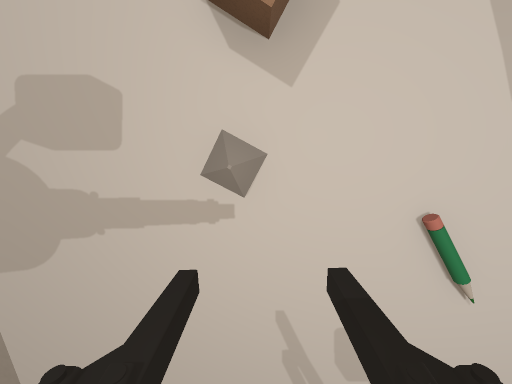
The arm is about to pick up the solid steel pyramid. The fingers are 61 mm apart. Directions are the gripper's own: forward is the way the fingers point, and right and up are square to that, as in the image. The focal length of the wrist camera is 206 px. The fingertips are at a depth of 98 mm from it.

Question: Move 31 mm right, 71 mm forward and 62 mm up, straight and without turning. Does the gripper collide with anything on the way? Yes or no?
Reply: No

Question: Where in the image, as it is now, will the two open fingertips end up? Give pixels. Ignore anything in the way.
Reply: [260, 147] and [342, 145]

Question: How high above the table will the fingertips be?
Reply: 42 mm
